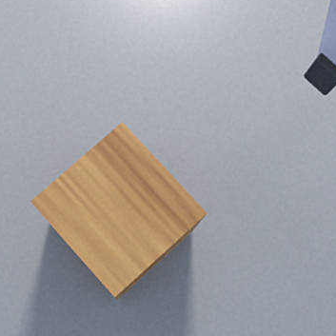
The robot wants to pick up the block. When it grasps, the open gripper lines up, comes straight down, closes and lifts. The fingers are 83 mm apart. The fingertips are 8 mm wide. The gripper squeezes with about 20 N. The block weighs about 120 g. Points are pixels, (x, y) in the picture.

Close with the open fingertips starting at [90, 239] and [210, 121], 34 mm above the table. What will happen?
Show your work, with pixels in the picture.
Way in: a finger hits the block at [81, 252].
Answer: A finger hits the block on the way in.
